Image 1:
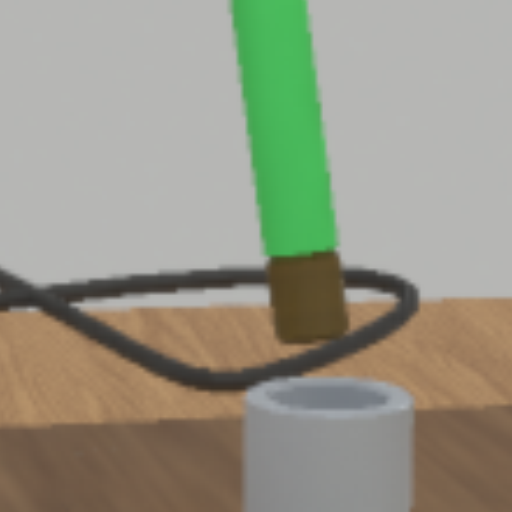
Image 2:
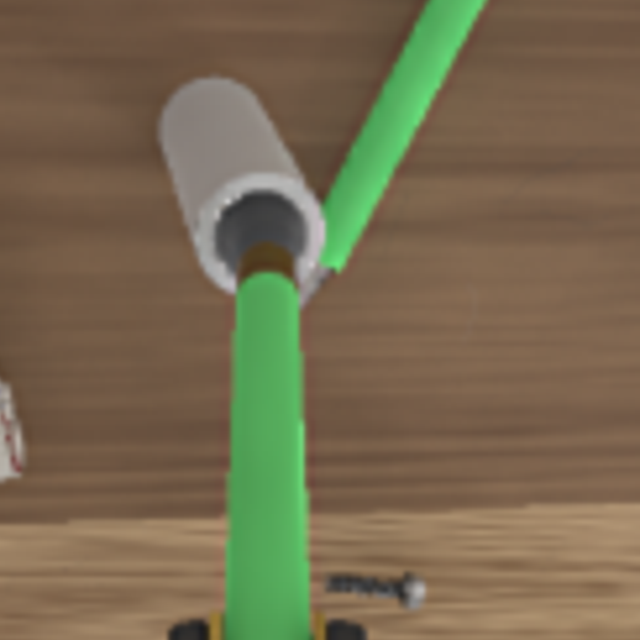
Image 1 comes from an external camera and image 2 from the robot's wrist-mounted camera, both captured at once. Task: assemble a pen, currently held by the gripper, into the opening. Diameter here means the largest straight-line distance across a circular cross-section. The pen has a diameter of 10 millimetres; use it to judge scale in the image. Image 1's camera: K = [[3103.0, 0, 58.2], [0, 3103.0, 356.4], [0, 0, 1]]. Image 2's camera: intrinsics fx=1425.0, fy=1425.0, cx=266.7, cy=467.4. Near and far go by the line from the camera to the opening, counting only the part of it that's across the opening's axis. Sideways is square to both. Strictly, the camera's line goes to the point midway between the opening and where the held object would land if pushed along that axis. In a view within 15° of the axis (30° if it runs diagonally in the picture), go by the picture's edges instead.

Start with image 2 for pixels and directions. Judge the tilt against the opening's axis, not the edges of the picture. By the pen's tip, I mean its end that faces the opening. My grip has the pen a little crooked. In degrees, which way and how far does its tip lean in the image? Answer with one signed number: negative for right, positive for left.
-11°
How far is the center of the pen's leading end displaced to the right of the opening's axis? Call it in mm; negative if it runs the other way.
-1.0
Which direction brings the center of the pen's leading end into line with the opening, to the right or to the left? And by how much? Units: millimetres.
right, 1.0 mm
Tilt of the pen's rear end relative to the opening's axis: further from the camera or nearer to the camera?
further
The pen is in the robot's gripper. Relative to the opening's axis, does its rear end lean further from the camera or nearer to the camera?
further
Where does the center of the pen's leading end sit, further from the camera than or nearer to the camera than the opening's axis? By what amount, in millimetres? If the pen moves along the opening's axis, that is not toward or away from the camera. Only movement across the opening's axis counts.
further, 2.2 mm
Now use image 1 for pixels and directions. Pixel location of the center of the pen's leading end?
[313, 340]
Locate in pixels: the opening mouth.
[329, 394]
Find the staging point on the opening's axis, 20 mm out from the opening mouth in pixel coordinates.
[332, 248]
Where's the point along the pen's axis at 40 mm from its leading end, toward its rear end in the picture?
[273, 41]
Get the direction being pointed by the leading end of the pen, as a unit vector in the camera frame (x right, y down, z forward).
[0.14, 0.99, 0.10]
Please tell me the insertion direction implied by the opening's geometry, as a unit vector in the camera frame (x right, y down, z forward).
[0.00, 0.98, 0.22]
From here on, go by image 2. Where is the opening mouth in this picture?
[260, 237]
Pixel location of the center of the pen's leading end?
[267, 266]
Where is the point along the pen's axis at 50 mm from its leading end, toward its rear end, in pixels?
[267, 432]
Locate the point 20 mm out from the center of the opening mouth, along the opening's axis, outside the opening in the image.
[280, 280]
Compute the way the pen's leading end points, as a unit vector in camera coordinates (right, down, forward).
[0.00, -0.58, 0.82]
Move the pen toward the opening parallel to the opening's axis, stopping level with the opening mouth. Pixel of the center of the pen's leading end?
[260, 250]
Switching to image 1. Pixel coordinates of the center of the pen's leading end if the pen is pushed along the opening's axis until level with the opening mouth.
[312, 395]
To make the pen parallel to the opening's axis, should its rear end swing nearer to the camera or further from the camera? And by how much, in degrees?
nearer, 6°
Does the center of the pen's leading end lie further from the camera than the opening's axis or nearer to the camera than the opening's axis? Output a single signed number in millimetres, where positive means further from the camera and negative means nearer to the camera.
-0.7
